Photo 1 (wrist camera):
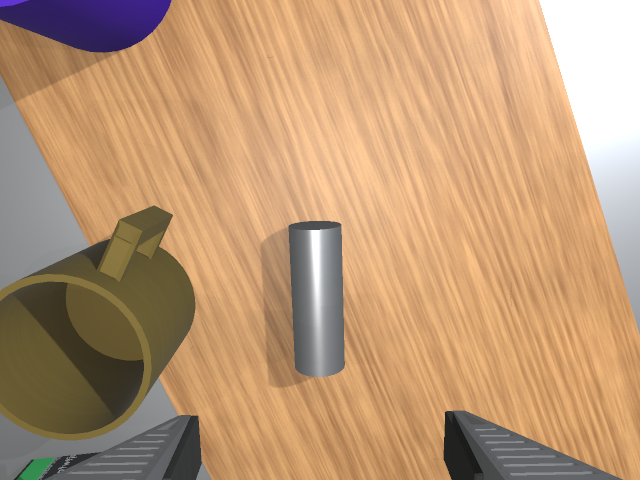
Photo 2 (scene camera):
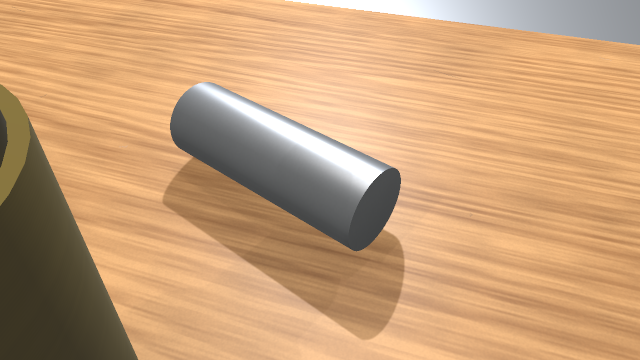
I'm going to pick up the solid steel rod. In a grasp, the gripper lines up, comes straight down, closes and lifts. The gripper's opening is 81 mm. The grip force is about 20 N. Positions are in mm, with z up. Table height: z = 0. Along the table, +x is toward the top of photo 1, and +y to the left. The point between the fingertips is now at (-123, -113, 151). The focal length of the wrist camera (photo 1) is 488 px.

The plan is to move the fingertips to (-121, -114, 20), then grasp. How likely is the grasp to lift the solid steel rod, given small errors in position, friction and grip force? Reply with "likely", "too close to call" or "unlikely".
too close to call
